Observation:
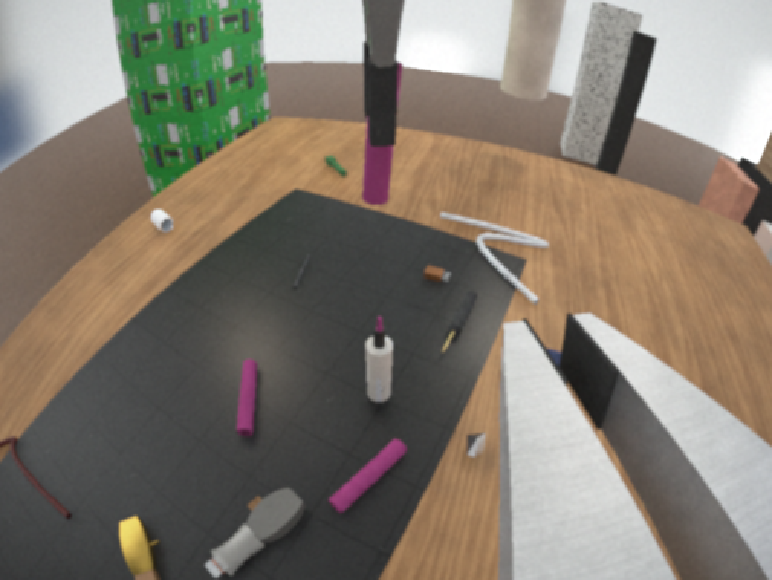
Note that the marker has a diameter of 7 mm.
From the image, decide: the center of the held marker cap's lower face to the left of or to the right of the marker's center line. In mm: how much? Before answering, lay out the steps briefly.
Bottom at (375, 199), marker at (379, 317)
Gap along the axis ≈ 69.2 mm
Pushed straight on, it lands at (374, 317)
Its miss has a component of 5.1 px to the left
Scale that way ≈ 1.93 px/mm
Offset = 5.1 / 1.93 = 2.6 mm
Answer: 2.6 mm left

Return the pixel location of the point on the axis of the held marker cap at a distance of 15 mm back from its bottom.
(377, 165)

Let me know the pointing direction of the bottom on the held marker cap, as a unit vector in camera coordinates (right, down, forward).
[-0.11, 0.69, 0.71]

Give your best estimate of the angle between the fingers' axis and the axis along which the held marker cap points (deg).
8

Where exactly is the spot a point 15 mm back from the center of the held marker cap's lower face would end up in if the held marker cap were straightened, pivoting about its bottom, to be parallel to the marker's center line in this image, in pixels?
(376, 165)

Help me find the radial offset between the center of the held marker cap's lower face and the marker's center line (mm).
2.7
